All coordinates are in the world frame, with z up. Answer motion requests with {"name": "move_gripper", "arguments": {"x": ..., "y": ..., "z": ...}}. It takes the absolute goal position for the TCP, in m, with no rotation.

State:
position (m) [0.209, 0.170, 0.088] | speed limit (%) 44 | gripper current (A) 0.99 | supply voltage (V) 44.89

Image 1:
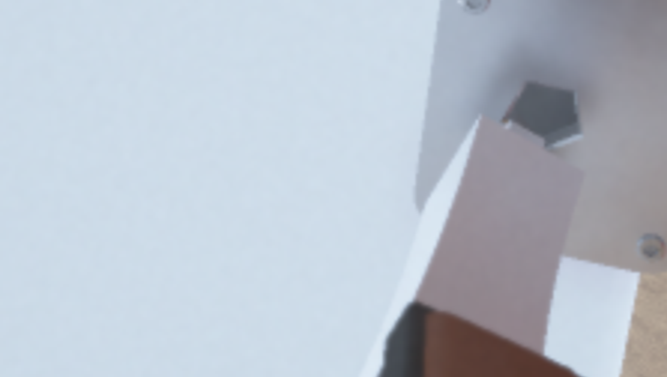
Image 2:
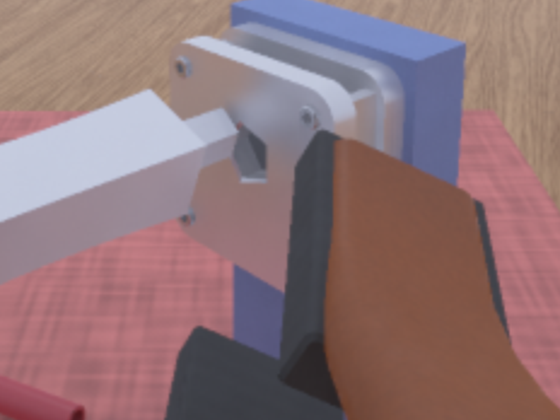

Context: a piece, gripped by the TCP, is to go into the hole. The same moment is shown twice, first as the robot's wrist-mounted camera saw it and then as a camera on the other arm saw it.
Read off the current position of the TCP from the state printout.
[0.209, 0.170, 0.088]
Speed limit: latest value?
44%
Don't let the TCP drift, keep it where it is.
{"name": "move_gripper", "arguments": {"x": 0.209, "y": 0.170, "z": 0.088}}
